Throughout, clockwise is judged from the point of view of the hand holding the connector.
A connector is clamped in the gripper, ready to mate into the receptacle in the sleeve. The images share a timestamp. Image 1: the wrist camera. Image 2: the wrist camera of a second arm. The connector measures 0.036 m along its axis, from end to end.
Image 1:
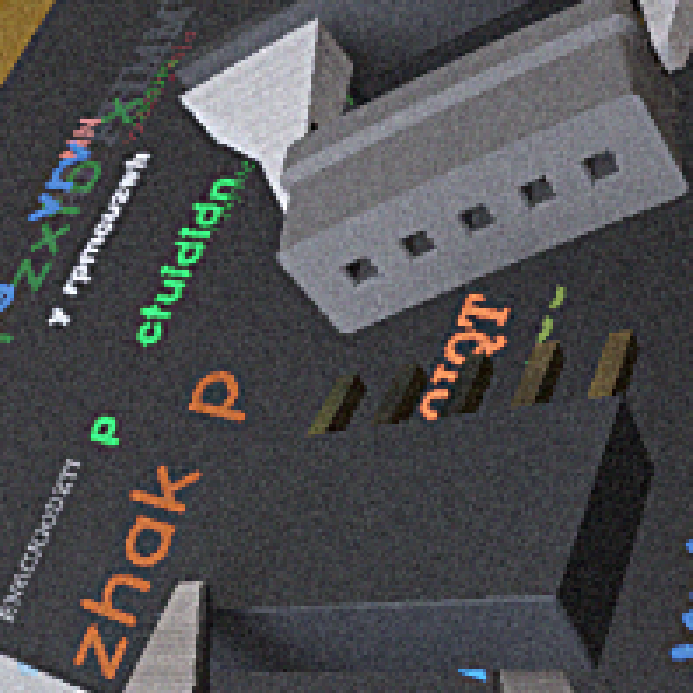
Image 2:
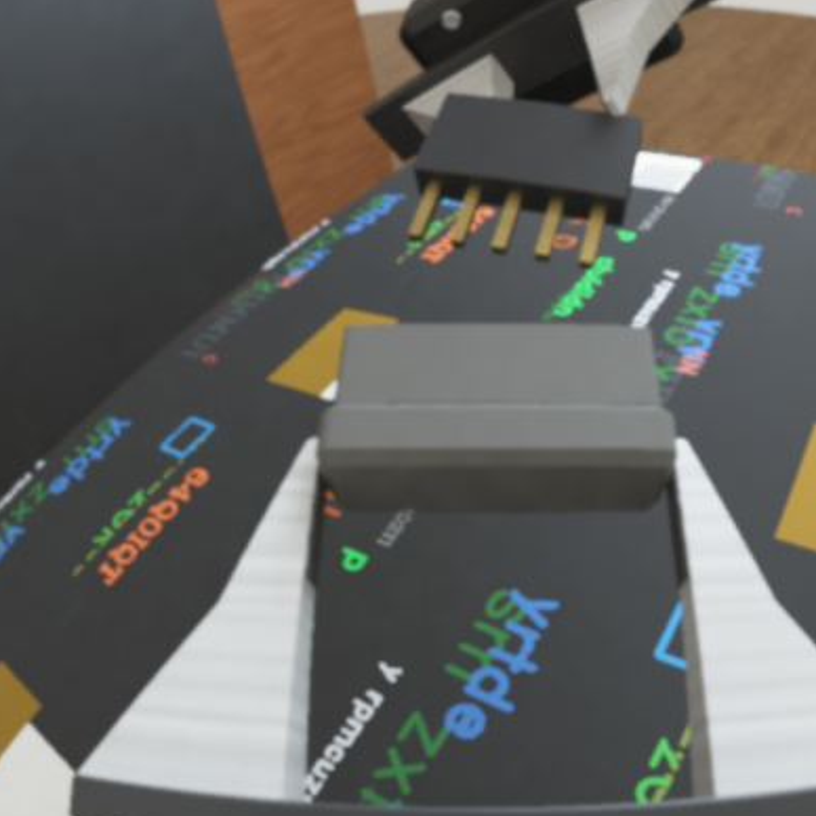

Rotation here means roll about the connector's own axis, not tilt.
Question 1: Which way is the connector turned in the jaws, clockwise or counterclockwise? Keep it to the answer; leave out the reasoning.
counterclockwise

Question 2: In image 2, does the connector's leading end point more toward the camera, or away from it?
toward
